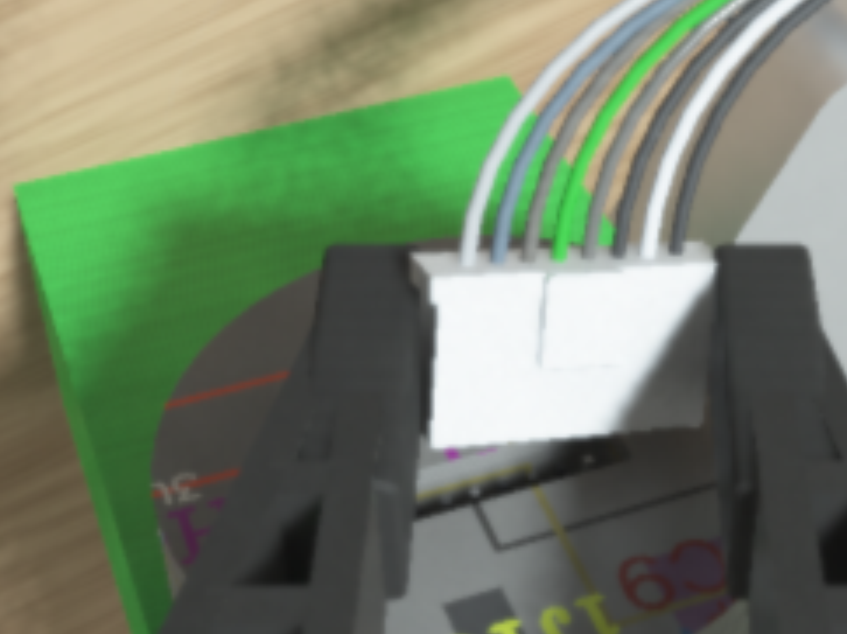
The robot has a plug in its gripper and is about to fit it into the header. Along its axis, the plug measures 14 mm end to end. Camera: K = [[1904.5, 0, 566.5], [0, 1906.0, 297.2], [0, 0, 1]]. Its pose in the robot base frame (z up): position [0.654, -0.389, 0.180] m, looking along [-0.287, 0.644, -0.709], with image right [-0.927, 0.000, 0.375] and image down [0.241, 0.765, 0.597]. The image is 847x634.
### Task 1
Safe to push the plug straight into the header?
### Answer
Not yet. Swing the plug's tail end 5 deg left and 20 deg to the near side, pivoting on its leading end. Shift the plug 5.8 mm left and 1.1 mm to the near side. Then push it straight in.
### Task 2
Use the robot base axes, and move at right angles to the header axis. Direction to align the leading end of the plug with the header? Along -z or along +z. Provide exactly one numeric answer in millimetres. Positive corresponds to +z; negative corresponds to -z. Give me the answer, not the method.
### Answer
-1.0
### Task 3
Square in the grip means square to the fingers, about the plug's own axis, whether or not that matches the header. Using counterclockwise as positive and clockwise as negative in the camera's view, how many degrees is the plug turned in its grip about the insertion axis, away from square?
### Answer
+21°
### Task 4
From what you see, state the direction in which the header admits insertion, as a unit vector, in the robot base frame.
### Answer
[0.00, 1.00, 0.00]
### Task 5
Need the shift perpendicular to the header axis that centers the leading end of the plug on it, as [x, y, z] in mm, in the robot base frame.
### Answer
[5.8, 0.0, -1.0]
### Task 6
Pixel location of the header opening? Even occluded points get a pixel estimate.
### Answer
(489, 475)
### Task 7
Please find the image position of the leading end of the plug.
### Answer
(559, 425)
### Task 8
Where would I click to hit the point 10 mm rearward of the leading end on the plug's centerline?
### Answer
(568, 309)
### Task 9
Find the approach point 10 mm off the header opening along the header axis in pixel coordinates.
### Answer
(485, 384)
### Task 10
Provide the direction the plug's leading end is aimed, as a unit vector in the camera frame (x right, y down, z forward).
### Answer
[-0.08, 0.94, 0.34]
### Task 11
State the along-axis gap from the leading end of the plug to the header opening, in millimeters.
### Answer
4.3
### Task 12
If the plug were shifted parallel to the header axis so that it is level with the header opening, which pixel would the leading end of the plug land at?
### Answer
(559, 463)
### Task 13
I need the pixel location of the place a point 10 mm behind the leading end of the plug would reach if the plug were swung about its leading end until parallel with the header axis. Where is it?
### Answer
(559, 331)
